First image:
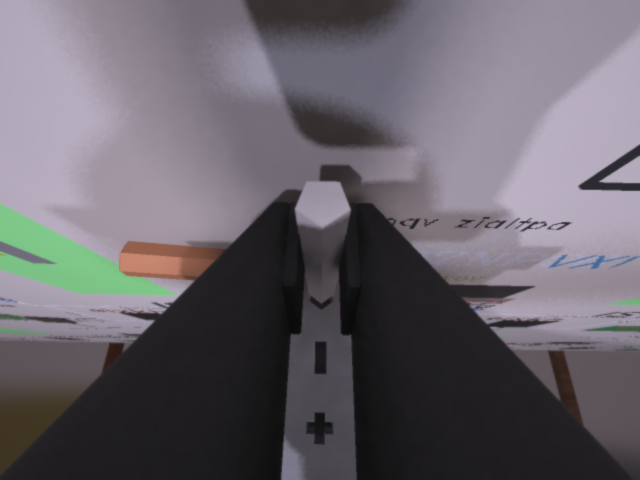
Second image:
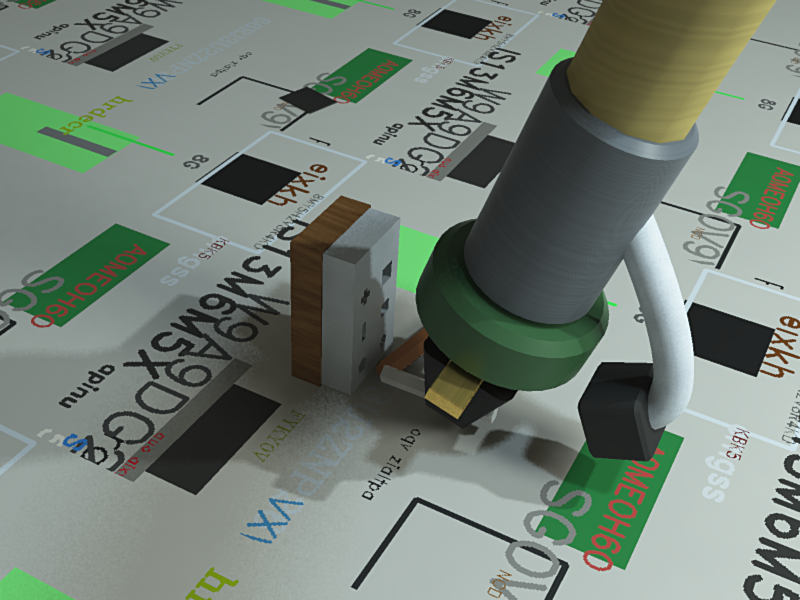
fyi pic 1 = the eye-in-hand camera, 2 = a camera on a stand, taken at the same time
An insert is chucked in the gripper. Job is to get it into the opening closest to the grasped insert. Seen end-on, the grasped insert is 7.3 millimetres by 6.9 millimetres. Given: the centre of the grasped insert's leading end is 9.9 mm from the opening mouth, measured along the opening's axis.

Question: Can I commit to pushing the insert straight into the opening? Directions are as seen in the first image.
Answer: Yes. It's lined up and straight, so push it straight in.
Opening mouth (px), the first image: (321, 297)
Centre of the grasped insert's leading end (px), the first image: (321, 289)
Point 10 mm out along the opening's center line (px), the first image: (321, 289)
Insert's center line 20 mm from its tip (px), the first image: (321, 268)
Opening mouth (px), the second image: (362, 364)
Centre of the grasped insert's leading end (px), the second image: (383, 372)
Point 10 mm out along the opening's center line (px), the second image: (384, 372)
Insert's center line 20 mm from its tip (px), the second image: (427, 389)
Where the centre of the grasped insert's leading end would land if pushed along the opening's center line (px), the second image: (362, 364)
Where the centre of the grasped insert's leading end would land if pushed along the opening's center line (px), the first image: (321, 297)
